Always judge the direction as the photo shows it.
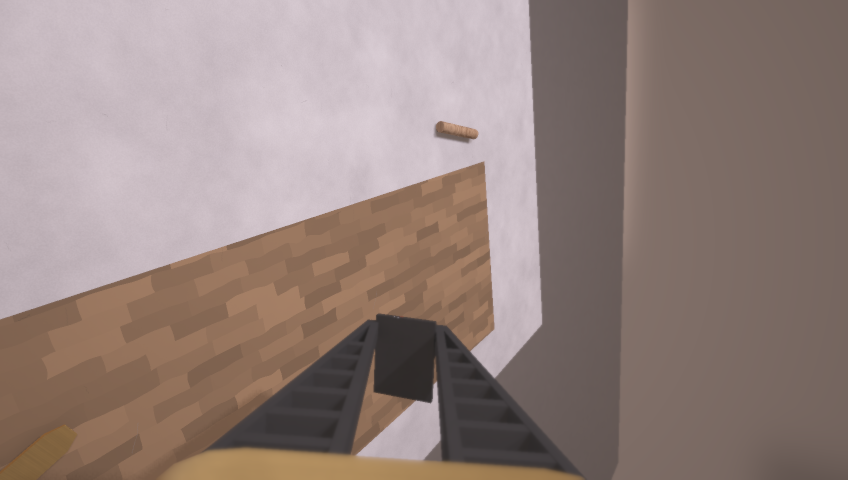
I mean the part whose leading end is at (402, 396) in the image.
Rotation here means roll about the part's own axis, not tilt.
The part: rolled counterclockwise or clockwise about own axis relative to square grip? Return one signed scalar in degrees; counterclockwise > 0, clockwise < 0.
-18.3
